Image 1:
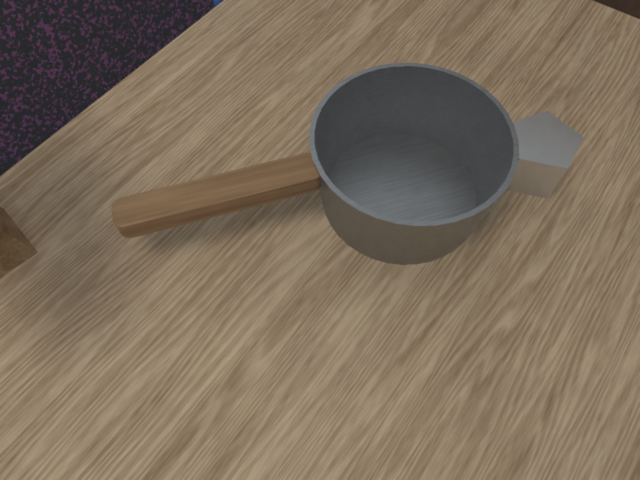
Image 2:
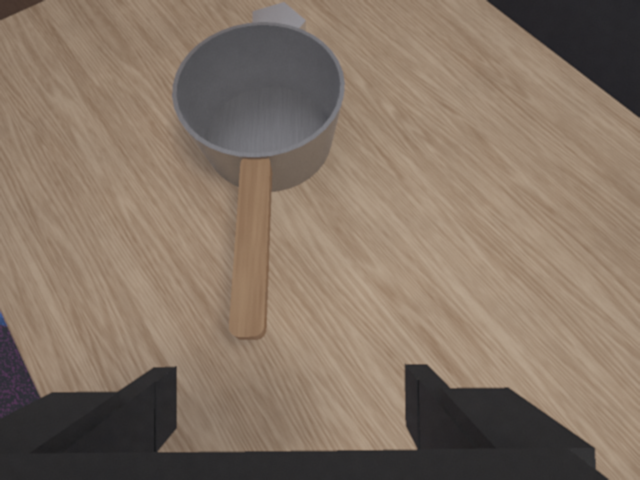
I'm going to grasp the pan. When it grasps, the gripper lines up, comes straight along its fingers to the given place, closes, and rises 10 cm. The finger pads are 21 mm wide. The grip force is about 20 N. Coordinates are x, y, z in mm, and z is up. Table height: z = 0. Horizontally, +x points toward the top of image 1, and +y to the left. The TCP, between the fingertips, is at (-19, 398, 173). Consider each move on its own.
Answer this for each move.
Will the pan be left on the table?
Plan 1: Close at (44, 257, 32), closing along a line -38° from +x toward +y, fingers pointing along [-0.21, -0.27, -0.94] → Yes
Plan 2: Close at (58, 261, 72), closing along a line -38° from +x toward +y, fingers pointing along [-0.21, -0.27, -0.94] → Yes
